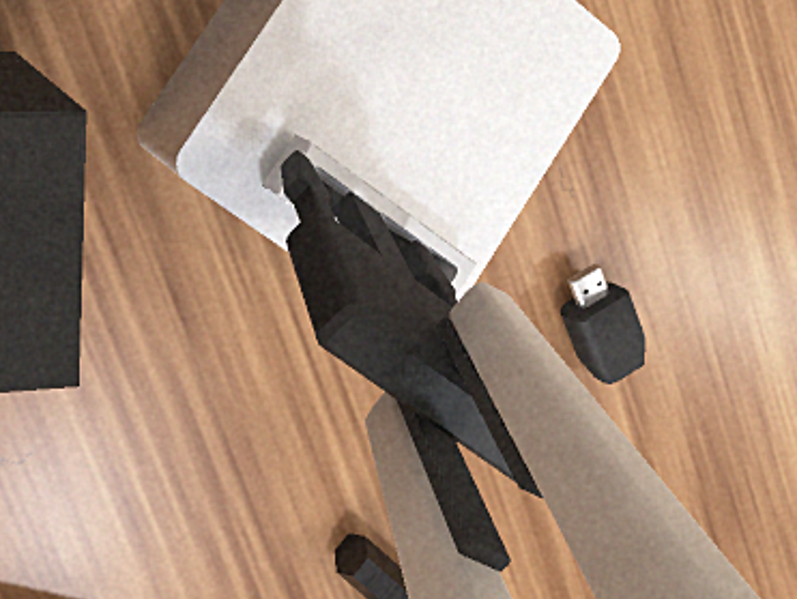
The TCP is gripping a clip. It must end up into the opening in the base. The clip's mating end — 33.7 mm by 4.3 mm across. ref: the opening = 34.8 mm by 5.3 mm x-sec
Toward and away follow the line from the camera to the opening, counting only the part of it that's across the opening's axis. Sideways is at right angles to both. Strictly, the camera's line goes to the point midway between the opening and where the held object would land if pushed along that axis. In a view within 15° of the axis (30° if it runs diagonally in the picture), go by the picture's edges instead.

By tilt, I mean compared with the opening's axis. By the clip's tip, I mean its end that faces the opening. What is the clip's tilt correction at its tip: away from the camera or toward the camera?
The tip needs 3° toward the camera.
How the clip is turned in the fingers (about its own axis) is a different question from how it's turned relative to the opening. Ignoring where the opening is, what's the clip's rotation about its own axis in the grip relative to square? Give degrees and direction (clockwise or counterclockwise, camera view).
10° clockwise
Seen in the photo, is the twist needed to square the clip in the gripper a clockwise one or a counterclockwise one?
It's a counterclockwise twist.
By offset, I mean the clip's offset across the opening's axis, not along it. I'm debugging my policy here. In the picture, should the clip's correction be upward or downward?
Downward
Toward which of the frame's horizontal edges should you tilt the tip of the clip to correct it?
Toward the bottom edge
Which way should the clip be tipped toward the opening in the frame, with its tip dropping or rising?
dropping
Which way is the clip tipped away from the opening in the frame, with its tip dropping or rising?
rising
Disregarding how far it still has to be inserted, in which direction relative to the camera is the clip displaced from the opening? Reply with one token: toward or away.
toward
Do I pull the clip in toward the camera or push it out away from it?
Push it out away from the camera, 9.0 mm.
